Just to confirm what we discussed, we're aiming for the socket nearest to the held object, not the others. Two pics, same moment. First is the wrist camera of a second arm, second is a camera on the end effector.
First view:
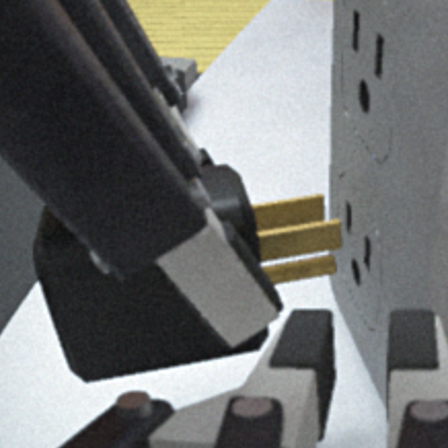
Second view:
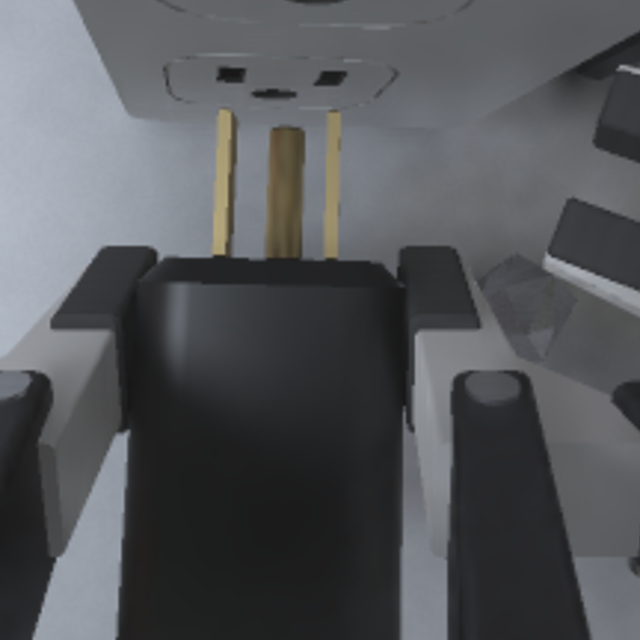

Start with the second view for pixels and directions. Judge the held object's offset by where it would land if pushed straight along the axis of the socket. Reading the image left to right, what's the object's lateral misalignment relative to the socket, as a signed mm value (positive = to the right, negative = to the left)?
+0.9 mm
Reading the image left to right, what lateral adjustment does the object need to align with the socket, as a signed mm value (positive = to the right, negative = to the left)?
-0.9 mm
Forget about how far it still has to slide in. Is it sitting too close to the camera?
Yes
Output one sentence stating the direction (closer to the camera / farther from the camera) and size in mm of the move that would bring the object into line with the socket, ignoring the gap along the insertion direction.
Move it 5.2 mm farther from the camera.
